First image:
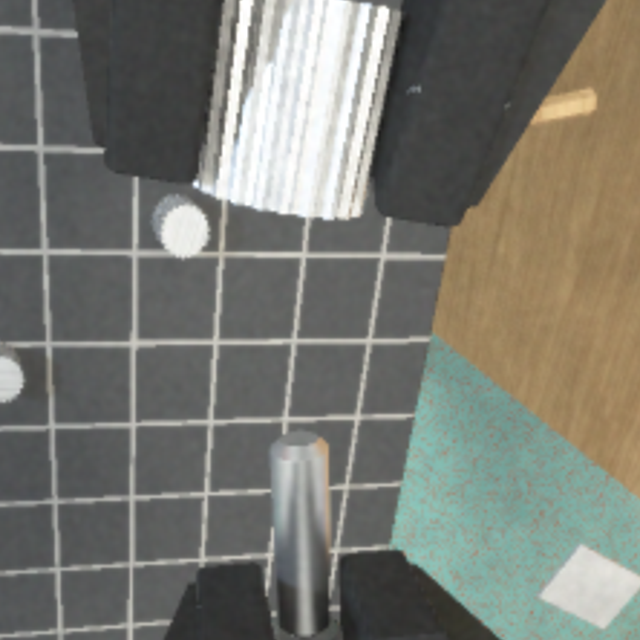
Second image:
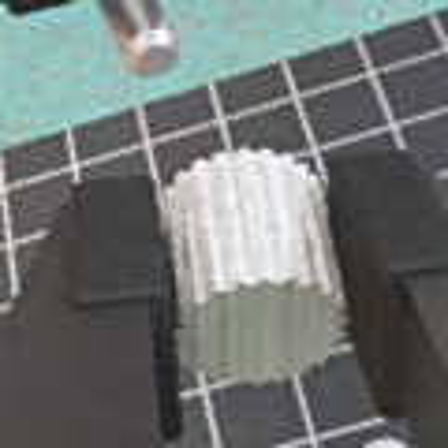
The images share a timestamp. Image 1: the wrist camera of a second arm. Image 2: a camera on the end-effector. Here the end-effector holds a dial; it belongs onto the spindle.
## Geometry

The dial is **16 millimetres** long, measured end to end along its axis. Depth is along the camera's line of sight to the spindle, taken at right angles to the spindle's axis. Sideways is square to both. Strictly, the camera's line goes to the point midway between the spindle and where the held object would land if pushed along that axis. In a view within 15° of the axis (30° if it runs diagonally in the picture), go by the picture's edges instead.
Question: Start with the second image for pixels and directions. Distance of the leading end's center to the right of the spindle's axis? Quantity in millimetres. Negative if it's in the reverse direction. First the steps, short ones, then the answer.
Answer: Leading end at (240, 207), spindle at (155, 60)
Gap along the axis ≈ 24.7 mm
Pushed straight on, it lands at (166, 58)
Its miss has a component of 10.6 px to the right
Scale that way ≈ 8.85 px/mm
Offset = 10.6 / 8.85 = 1.2 mm
Answer: 1.2

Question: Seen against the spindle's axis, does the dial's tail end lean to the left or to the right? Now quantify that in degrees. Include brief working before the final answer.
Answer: Leading end at (240, 207)
10 mm back along its center line: (252, 283)
If it were straight, that would be at (275, 277)
The difference has a component of 22.5 px to the left
At about 10.33 px/mm, that's 22.5 / 10.33 = 2.2 mm
Its tail end leans asin(2.2 / 10) = 13° that way, so its leading end points to the right
Answer: left, 13°
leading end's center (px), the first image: (278, 197)
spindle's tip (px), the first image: (298, 438)
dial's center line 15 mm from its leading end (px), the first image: (308, 11)
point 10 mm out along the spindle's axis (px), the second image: (182, 117)
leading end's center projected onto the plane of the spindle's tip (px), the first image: (287, 438)

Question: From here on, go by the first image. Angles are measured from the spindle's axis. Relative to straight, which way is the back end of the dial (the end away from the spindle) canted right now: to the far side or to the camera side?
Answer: Far side

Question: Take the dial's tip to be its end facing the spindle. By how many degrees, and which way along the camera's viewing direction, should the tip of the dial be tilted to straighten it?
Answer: 2° away from the camera
